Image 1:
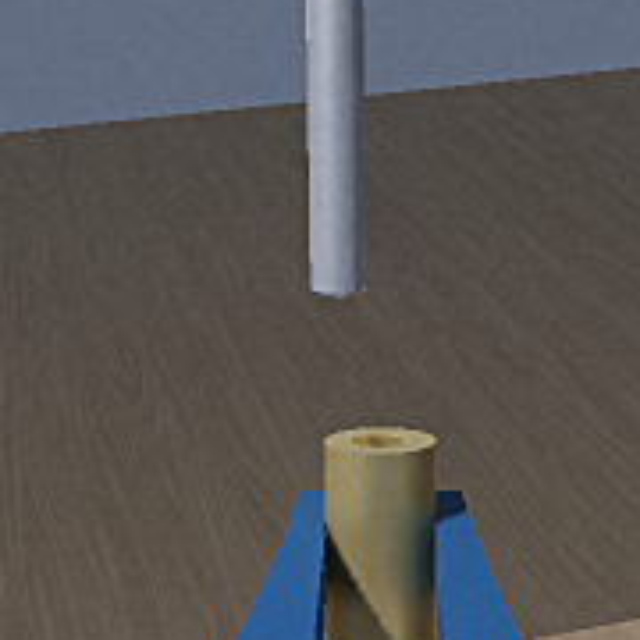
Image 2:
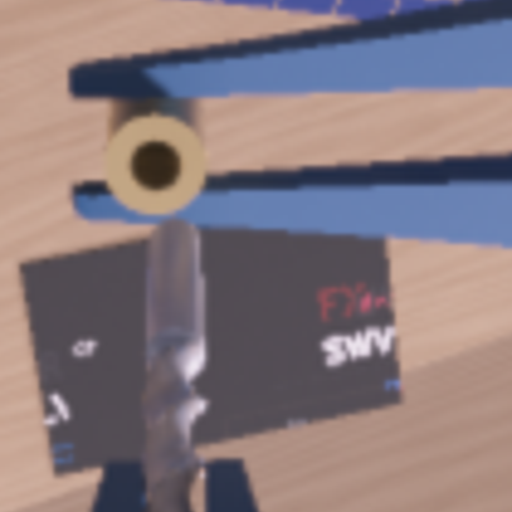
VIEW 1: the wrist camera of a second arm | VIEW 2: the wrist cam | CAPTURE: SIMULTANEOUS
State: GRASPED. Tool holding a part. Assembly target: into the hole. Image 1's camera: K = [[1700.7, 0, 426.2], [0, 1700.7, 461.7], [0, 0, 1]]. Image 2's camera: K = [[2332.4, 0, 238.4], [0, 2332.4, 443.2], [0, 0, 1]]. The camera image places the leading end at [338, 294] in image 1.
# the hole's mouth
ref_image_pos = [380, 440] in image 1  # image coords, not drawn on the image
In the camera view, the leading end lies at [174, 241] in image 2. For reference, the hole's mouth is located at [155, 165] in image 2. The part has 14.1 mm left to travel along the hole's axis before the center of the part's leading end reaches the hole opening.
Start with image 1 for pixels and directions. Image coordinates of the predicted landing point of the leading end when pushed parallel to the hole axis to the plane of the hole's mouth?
[340, 445]
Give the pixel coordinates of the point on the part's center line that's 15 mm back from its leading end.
[336, 127]
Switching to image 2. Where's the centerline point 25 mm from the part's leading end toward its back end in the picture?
[174, 326]
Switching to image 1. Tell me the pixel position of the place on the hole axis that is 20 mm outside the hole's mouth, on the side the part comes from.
[378, 228]
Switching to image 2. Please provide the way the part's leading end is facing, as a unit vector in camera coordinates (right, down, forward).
[-0.03, -0.38, 0.93]
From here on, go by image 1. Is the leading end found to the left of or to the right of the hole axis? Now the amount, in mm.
3.8 mm left
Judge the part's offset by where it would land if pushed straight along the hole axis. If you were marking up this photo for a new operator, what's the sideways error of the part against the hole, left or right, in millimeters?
Left, 3.8 mm
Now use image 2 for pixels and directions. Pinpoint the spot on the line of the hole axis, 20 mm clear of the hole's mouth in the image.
[154, 222]
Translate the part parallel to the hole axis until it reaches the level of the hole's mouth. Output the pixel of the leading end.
[173, 200]
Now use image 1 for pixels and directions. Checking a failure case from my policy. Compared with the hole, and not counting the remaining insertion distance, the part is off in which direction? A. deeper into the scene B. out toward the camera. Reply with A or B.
B
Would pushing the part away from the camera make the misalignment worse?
No
